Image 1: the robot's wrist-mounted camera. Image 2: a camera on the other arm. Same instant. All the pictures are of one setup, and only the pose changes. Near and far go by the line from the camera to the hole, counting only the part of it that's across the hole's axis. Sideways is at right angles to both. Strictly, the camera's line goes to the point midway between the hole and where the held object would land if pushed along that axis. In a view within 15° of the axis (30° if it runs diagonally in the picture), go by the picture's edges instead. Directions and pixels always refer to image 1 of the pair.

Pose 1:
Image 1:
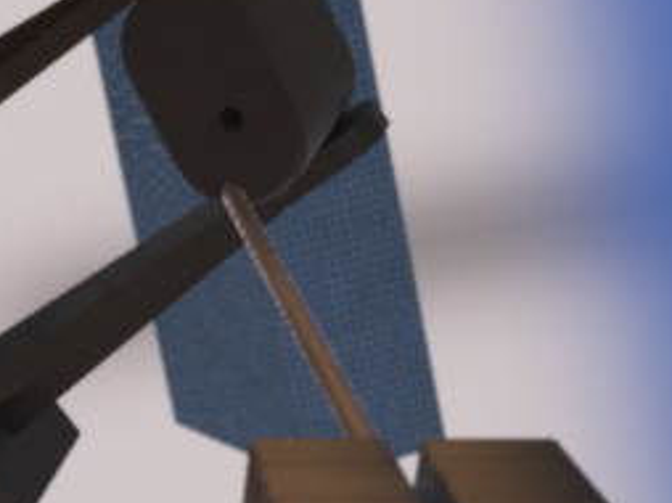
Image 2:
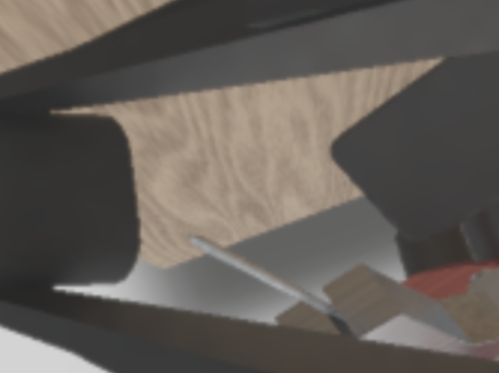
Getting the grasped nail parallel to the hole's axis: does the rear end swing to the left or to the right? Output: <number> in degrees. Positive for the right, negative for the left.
-27

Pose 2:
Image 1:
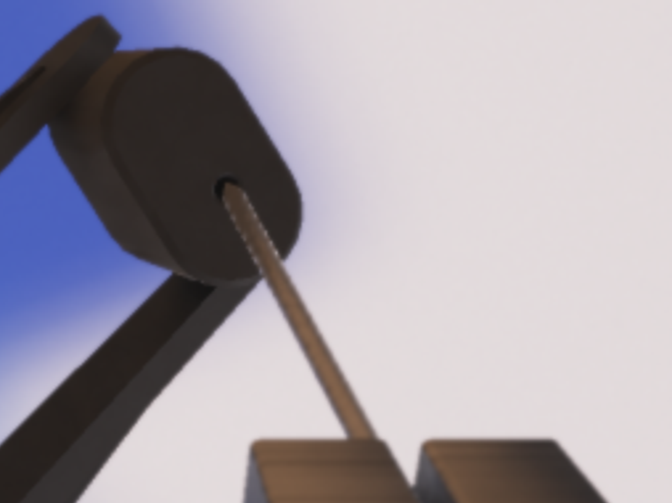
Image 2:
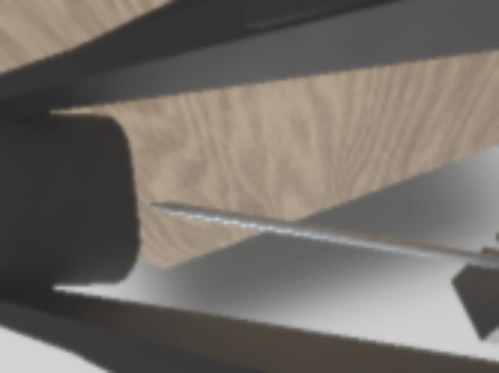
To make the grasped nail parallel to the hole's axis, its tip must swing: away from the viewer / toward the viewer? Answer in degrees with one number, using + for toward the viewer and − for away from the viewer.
+2
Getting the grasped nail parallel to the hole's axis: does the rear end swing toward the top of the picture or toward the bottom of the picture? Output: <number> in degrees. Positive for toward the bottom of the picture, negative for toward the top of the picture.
-20

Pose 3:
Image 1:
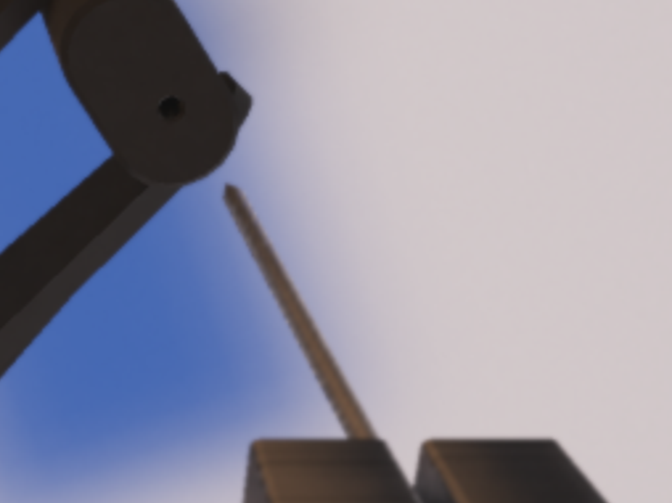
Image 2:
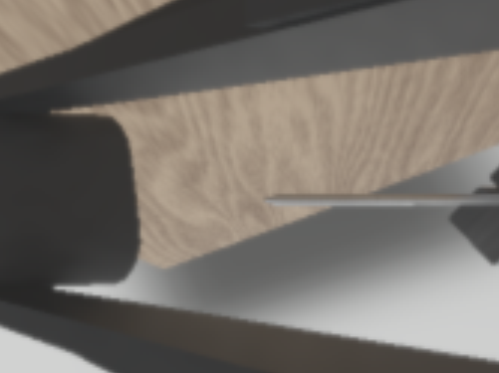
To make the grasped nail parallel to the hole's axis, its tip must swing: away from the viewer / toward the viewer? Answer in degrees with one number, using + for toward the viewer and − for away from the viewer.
0
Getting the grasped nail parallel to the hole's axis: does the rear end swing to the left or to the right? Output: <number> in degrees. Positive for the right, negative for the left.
0

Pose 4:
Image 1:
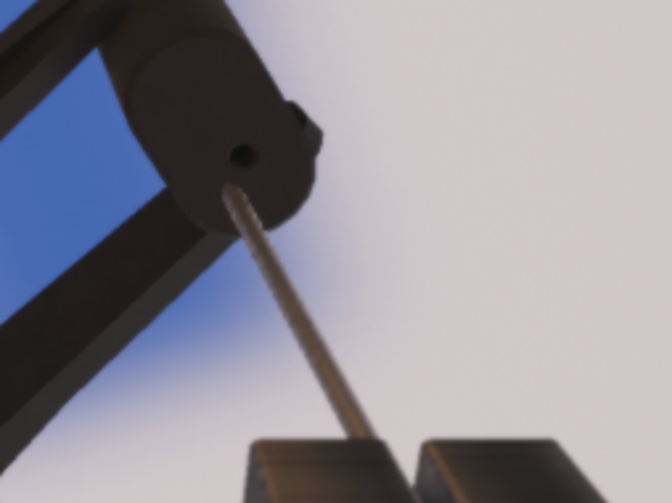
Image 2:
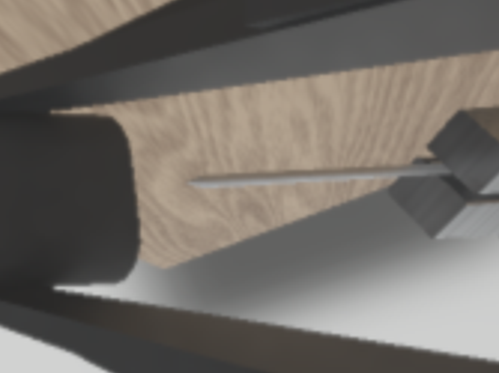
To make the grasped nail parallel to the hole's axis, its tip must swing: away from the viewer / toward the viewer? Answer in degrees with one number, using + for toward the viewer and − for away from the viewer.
+3

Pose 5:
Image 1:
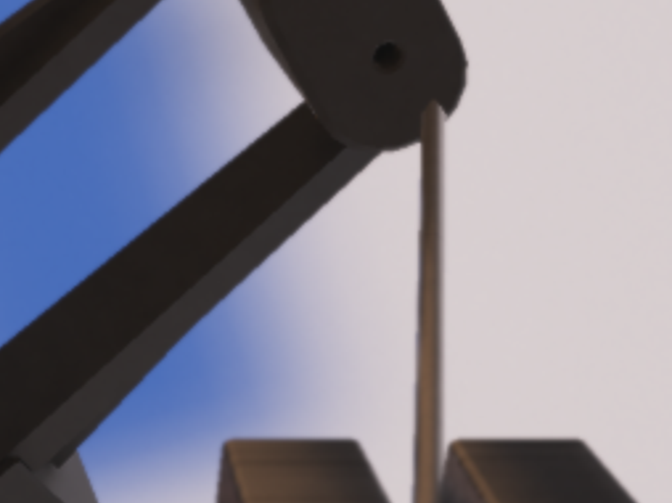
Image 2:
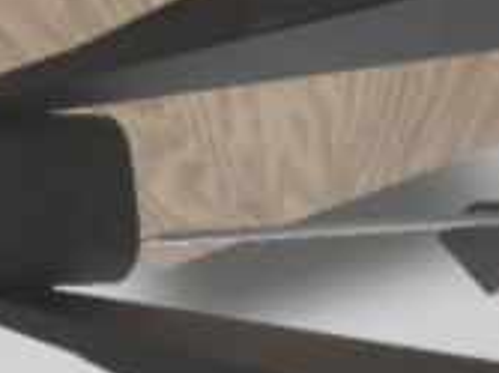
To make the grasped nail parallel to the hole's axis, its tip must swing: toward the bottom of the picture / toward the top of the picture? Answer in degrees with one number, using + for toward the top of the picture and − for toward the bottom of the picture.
-10
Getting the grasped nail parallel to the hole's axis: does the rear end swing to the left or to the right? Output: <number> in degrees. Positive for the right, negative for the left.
+16
